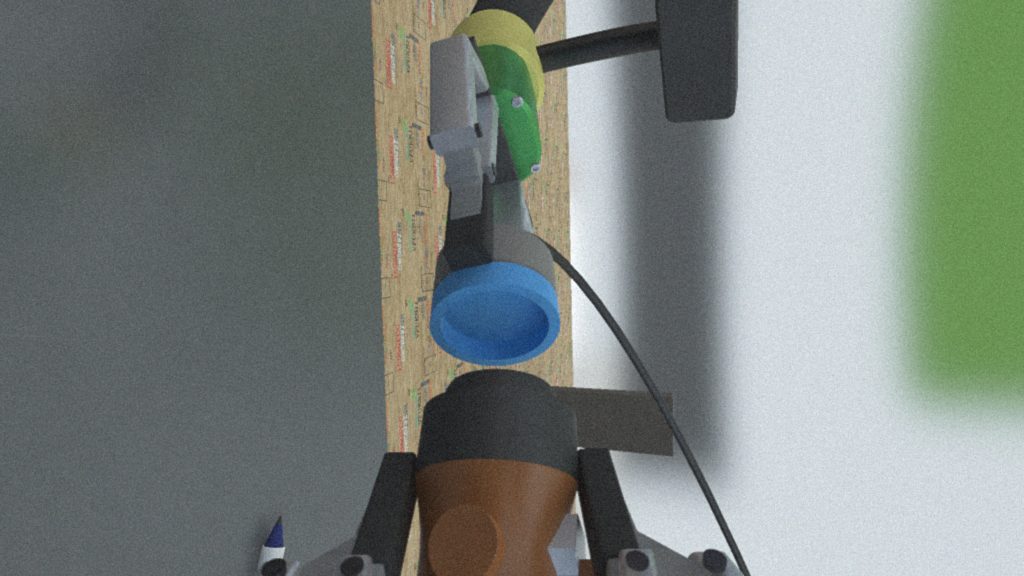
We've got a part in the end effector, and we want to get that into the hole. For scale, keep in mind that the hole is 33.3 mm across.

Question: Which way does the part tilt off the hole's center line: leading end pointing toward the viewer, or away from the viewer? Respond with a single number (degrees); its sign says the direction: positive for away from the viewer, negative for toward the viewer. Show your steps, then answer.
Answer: Leading end at [500, 392]
30 mm back along its center line: [495, 503]
If it were straight, that would be at [502, 497]
The difference has a component of 7.2 px away from the viewer
At about 1.6 px/mm, that's 7.2 / 1.6 = 4.5 mm
Its tail end leans asin(4.5 / 30) = 9° that way, so its leading end points toward the viewer
Answer: -9

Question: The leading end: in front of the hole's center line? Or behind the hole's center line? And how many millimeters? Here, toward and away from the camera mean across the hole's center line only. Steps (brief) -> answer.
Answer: Leading end at [500, 392], hole at [495, 328]
Gap along the axis ≈ 19.8 mm
Pushed straight in, it lands at [500, 337]
Its miss has a component of 9.0 px away from the viewer
Scale that way ≈ 2.02 px/mm
Offset = 9.0 / 2.02 = 4.5 mm
Answer: Behind, 4.5 mm

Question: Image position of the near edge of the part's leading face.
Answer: [500, 368]

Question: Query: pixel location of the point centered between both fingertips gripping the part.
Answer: [497, 469]

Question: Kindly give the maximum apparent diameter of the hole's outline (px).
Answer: 108 px

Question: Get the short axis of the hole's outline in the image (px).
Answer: 68 px

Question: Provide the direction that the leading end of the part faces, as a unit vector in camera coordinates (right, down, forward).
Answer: [0.04, -0.81, 0.59]
